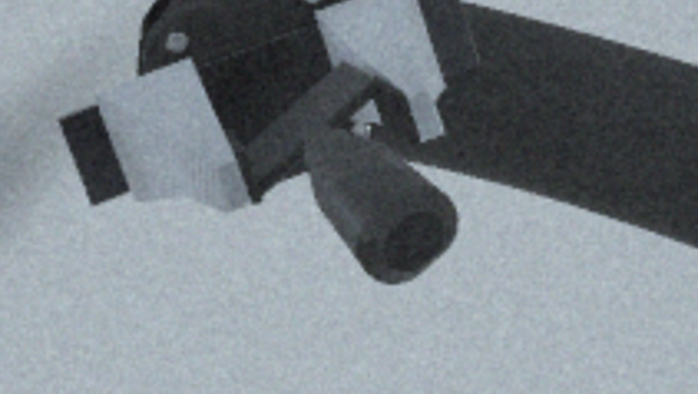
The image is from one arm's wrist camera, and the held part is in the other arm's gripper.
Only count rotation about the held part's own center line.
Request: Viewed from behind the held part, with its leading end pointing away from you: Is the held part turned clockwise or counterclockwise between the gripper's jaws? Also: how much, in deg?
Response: Clockwise, 22°
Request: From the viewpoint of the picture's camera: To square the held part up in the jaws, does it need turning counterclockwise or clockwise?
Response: Clockwise
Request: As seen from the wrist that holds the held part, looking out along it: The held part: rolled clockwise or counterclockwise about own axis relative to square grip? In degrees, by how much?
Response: Clockwise, 22°
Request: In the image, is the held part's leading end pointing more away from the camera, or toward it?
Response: Toward
